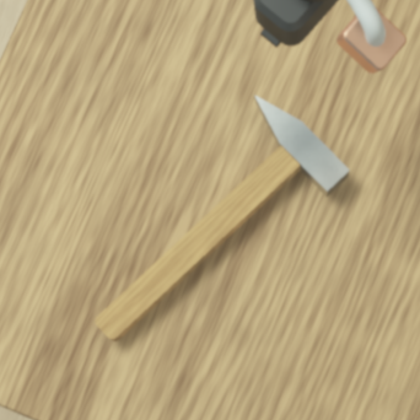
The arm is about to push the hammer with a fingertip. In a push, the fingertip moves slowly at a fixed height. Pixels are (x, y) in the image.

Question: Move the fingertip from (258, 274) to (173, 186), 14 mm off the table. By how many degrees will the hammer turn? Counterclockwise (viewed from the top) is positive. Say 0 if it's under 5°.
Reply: -36
